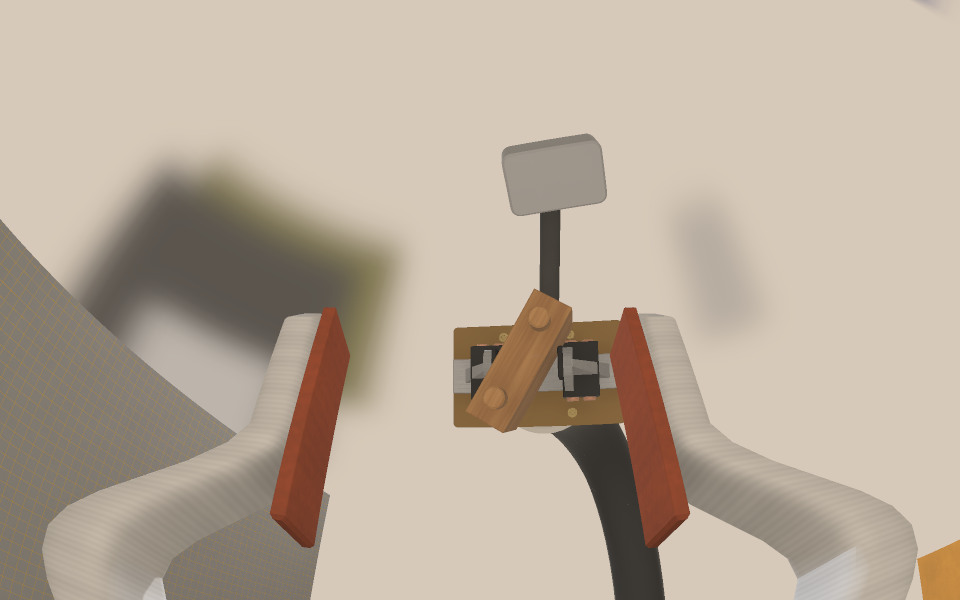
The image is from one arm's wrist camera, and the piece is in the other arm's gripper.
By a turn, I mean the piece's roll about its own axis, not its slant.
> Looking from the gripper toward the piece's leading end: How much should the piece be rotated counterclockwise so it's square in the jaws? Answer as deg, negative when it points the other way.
-31

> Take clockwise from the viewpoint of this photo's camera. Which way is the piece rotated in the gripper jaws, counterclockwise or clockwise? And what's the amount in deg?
31 degrees clockwise

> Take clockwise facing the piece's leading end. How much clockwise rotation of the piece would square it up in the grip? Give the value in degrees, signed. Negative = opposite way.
-31

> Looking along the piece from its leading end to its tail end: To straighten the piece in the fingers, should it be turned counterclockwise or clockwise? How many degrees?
31 degrees counterclockwise
